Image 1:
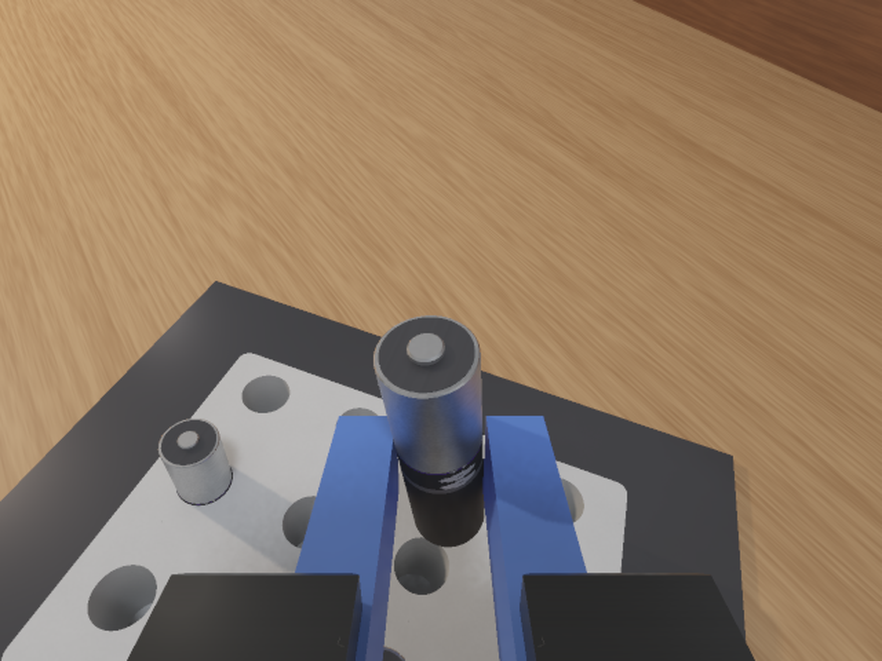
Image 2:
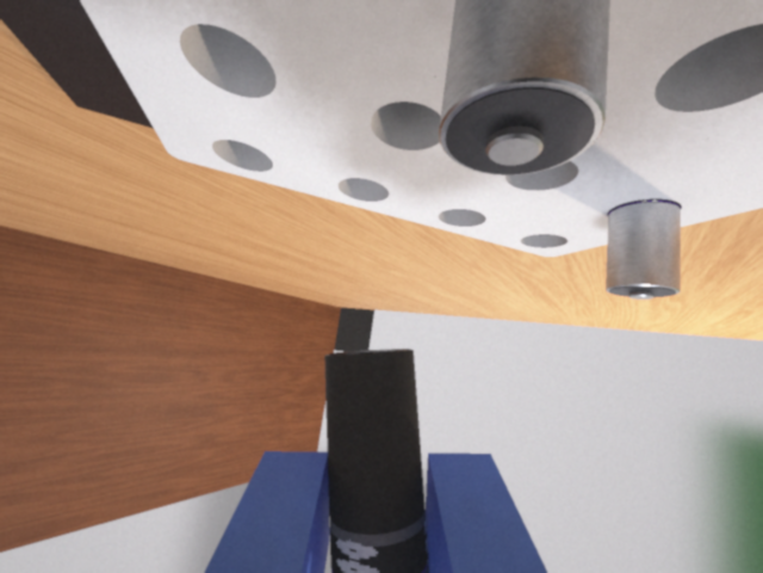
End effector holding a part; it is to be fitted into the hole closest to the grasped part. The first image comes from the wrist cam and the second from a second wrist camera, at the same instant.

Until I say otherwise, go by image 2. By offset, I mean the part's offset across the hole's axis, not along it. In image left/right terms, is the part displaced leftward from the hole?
Yes
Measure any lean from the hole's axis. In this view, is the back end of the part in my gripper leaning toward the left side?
No
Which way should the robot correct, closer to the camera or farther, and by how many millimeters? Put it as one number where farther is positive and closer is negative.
+4.3 mm
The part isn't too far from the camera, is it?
No, it isn't.
